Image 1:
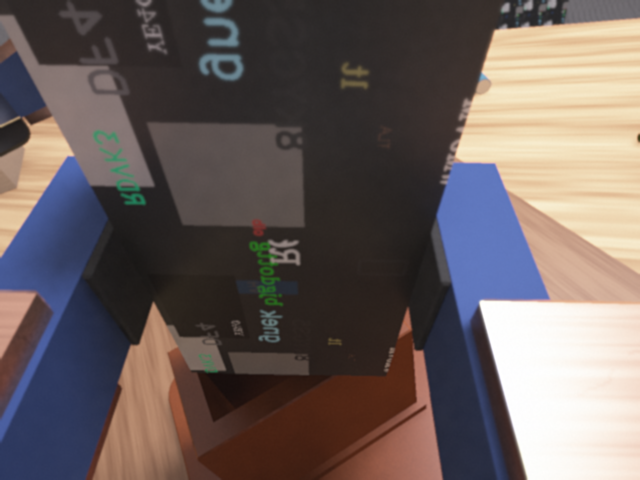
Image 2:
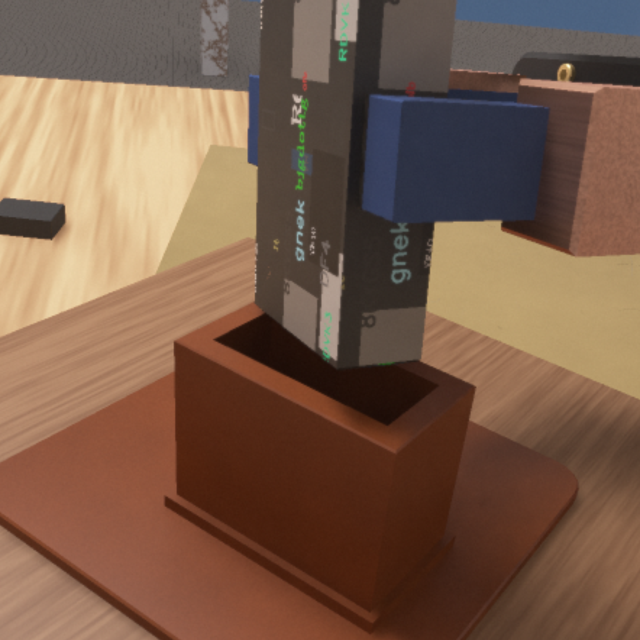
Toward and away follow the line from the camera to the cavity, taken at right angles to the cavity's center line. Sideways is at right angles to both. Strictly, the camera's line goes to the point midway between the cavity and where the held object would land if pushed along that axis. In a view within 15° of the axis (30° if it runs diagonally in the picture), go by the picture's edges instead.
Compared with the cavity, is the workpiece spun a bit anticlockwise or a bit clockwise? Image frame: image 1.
clockwise
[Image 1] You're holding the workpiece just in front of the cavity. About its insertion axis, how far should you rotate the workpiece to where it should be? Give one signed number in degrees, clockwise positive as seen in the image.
-29°
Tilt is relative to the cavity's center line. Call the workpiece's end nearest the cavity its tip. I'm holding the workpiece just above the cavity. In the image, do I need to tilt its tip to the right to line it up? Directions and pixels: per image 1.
Yes
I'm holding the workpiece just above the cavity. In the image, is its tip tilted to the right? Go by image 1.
No
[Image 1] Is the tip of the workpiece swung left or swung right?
It's swung left.
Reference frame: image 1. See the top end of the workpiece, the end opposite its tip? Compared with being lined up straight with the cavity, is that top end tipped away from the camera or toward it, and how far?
Toward the camera, 8 degrees.
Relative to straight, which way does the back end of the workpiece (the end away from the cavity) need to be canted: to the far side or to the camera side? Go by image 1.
Far side
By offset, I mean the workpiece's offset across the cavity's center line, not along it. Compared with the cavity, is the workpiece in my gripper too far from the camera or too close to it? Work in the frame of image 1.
It's too close to the camera.
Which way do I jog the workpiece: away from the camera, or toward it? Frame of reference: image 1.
away
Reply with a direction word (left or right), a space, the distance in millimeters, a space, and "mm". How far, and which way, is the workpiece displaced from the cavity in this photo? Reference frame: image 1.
right 1.9 mm
